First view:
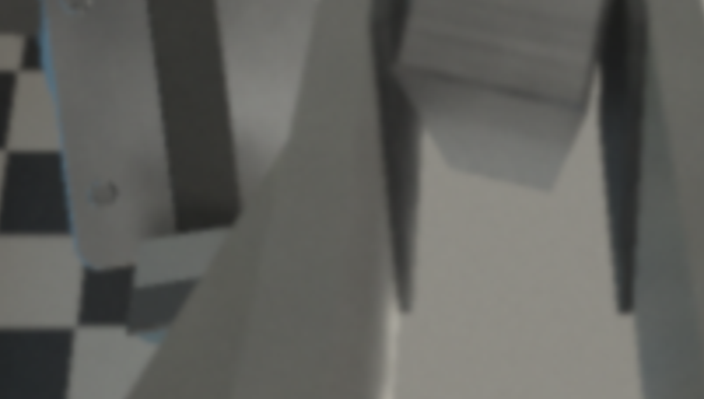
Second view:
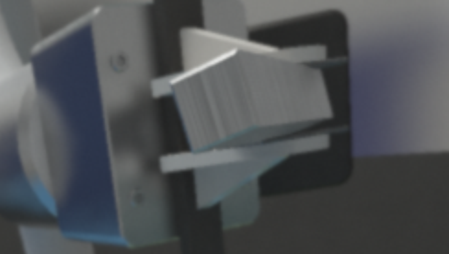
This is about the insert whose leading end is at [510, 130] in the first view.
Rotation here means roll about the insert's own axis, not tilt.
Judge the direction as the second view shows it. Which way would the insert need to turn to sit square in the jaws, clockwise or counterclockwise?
clockwise
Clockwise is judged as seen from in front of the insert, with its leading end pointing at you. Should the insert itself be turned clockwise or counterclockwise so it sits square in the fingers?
clockwise
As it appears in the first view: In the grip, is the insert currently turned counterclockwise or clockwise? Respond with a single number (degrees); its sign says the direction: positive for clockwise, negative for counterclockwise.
13
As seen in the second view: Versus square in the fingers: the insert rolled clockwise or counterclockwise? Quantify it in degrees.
counterclockwise, 13 degrees
